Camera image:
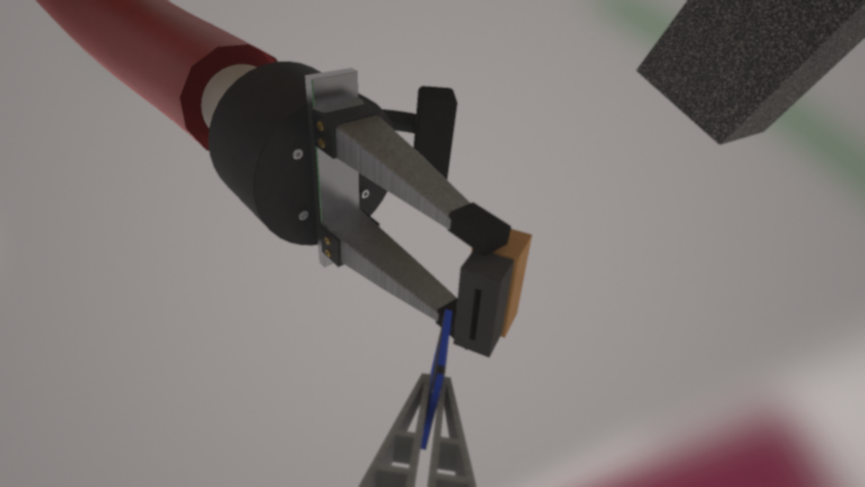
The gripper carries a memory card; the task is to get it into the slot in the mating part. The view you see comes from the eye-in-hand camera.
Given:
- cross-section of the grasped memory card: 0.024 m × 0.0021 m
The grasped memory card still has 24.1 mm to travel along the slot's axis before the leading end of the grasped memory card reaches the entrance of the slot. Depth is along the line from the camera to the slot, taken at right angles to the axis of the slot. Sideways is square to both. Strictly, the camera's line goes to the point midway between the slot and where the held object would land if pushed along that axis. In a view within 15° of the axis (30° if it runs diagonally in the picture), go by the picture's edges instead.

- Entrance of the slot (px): (475, 315)
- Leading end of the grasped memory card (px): (440, 343)
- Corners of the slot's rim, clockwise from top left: (475, 287), (481, 290), (475, 341), (469, 338)
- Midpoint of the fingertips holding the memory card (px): (434, 384)
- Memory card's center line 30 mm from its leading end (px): (431, 407)
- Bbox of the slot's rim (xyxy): [469, 287, 481, 341]
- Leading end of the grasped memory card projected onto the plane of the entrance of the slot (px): (470, 298)
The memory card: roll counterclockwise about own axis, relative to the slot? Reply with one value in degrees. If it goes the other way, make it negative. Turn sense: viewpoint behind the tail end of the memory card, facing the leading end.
-5
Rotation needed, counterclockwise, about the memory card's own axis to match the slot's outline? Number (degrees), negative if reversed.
5
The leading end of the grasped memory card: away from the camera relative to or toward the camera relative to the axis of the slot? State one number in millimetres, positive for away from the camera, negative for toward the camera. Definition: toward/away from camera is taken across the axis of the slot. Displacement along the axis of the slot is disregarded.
-5.8
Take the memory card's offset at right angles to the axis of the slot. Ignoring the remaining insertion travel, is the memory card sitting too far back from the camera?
No.
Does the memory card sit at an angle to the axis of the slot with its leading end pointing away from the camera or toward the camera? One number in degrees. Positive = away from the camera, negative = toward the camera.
20
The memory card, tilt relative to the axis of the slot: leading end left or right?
Left
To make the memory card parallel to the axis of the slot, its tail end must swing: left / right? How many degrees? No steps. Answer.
Left, 14°
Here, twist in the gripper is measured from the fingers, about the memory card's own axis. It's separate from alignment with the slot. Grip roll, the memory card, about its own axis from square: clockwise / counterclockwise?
Clockwise
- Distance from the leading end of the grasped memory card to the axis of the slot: 7.5 mm
